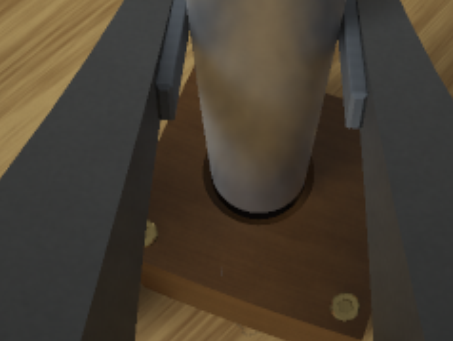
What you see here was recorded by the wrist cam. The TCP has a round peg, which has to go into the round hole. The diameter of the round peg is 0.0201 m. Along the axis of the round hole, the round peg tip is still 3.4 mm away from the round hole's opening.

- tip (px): [258, 166]
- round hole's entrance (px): [258, 171]
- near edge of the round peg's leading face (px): [257, 212]
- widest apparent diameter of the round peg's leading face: 96 px
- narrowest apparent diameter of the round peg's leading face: 89 px
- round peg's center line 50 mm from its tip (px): [262, 56]
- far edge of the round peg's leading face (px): [260, 123]
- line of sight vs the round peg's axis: 19°
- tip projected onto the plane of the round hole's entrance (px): [258, 172]
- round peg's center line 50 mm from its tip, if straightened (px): [262, 56]
